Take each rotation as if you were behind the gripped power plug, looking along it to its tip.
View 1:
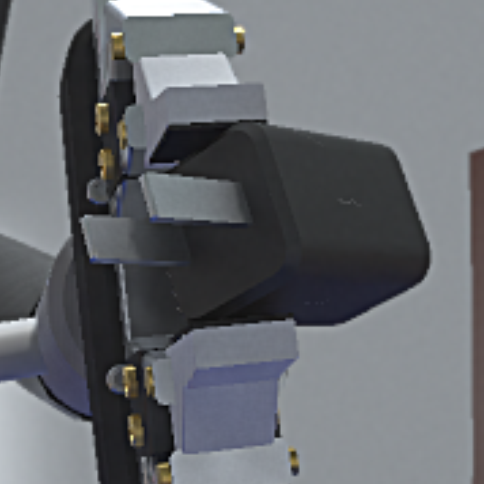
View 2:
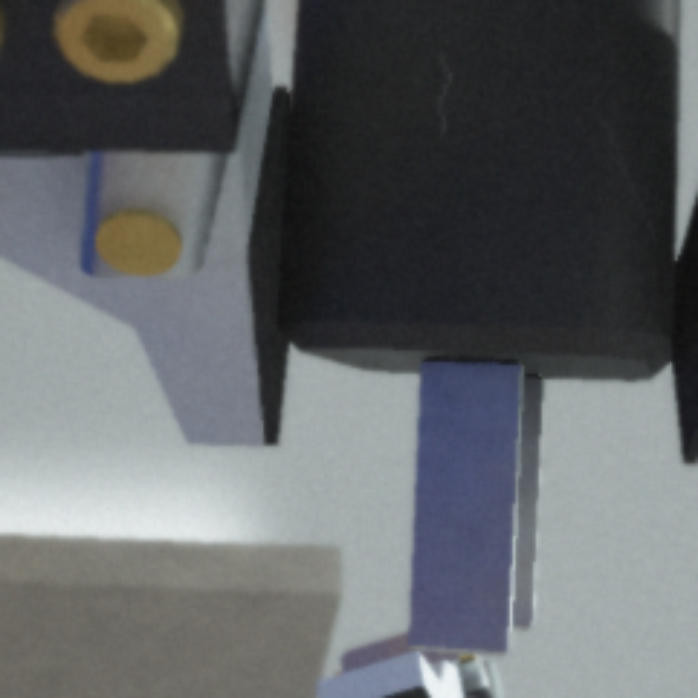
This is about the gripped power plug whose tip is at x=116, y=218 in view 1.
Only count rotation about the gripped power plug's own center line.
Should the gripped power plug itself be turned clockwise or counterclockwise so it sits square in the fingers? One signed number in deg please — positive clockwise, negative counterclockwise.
-13
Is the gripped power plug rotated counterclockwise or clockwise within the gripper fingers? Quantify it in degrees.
13° clockwise
